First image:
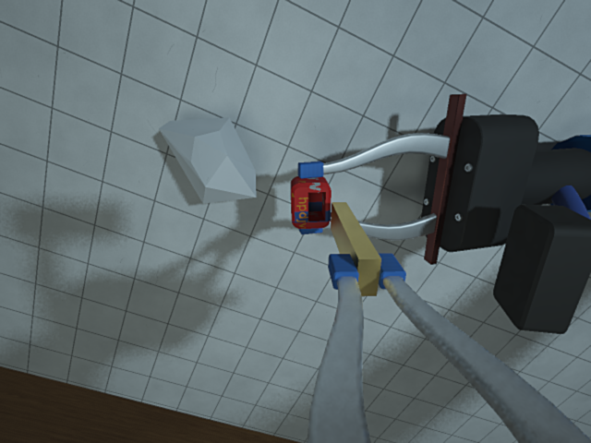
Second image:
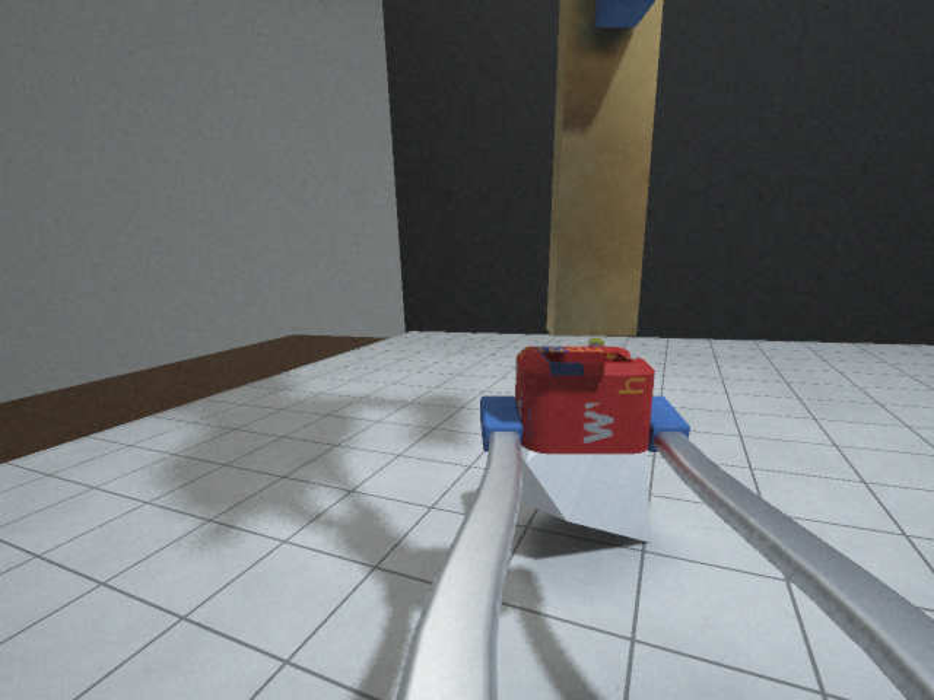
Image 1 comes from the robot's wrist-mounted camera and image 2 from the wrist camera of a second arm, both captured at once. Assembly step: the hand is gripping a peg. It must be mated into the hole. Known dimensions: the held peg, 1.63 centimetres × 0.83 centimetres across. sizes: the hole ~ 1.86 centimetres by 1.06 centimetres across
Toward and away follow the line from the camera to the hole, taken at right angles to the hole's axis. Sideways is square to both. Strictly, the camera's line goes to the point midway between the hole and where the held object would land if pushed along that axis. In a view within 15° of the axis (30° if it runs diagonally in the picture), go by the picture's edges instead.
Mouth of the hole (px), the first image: [316, 207]
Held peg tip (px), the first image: [338, 215]
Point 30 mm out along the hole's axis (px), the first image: [322, 226]
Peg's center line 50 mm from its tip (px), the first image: [357, 256]
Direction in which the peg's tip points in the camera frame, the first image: [-0.01, -0.37, 0.93]
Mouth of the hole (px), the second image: [585, 357]
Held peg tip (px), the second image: [589, 332]
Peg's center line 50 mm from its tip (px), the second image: [605, 66]
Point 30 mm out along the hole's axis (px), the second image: [593, 225]
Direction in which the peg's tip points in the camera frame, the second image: [0.00, 0.98, 0.20]
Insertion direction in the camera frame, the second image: [0.00, 0.98, 0.20]
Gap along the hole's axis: 8 mm
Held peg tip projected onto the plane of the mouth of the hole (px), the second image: [587, 369]
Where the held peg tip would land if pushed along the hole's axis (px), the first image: [336, 210]
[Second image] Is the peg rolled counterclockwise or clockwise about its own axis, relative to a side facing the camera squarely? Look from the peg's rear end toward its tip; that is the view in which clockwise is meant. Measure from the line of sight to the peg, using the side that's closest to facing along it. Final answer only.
Counterclockwise
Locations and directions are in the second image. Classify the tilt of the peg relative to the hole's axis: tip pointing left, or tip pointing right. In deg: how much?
0°
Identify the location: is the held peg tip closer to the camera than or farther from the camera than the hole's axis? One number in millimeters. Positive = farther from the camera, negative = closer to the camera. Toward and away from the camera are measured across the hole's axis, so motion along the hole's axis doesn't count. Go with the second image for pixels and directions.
-12
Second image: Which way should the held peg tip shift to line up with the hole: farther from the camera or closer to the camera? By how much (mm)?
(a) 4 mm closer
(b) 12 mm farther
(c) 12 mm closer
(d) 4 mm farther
b
